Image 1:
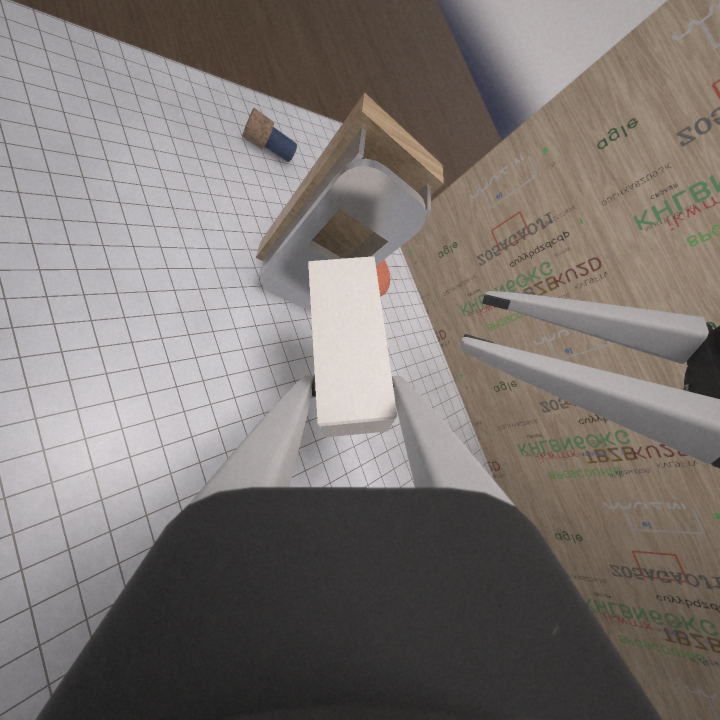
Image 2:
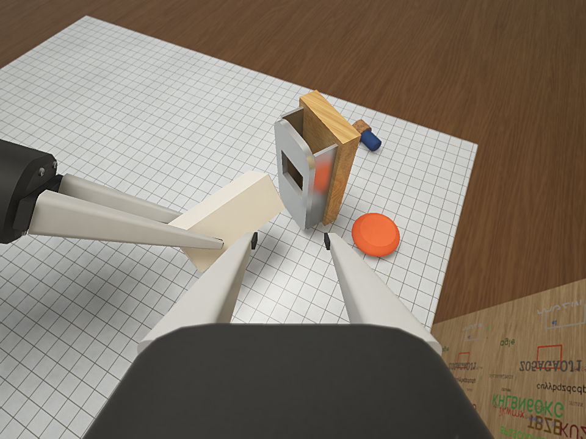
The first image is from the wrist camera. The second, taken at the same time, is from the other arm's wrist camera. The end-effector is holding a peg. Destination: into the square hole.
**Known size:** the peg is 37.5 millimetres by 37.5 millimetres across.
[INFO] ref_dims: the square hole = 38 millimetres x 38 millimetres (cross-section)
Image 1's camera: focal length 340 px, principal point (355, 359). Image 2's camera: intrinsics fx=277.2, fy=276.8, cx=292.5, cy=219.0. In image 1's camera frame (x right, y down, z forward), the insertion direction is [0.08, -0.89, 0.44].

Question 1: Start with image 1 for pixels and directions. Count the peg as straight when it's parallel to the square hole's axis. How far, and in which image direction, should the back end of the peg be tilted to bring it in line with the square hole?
11° to the left
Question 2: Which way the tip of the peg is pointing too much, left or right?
It points too much to the left.
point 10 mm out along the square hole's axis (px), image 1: (345, 255)
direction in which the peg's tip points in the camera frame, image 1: [-0.10, -0.93, 0.36]
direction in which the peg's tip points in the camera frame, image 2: [0.73, -0.59, 0.35]
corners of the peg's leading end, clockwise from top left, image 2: (251, 170), (268, 174), (285, 206), (266, 200)
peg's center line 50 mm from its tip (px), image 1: (349, 351)
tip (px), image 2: (267, 188)
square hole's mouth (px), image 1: (347, 243)
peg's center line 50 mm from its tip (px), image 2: (224, 218)
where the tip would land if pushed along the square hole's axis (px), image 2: (291, 176)
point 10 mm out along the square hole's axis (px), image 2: (283, 179)
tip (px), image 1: (342, 276)
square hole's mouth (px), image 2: (291, 175)
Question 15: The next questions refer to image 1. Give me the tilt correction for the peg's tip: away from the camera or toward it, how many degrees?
Away from the camera, 4°
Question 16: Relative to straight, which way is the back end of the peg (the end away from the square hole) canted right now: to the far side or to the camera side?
Far side
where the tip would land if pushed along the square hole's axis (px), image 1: (346, 244)
